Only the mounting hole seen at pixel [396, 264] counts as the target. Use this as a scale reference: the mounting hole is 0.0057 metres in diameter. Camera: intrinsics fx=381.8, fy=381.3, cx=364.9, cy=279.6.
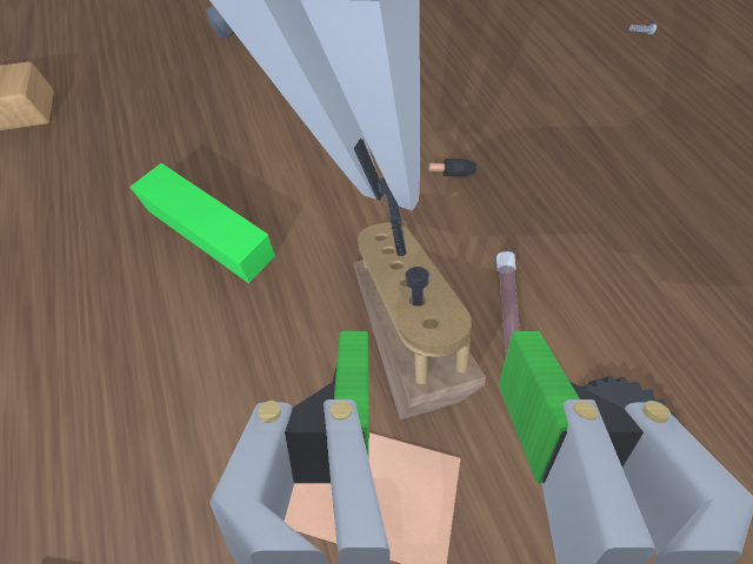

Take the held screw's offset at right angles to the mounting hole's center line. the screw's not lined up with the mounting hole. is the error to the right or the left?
to the right
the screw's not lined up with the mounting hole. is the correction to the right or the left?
to the left
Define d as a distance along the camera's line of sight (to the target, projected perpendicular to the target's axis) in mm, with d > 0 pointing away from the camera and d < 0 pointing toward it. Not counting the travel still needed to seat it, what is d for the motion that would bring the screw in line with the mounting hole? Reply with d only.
-4.1
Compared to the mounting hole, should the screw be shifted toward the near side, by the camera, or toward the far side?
Toward the near side, 4.1 mm.
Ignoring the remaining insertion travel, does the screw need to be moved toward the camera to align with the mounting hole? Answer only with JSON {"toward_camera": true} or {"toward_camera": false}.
{"toward_camera": true}
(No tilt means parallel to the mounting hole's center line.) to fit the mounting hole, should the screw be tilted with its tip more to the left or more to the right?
left
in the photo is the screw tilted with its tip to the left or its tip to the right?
right
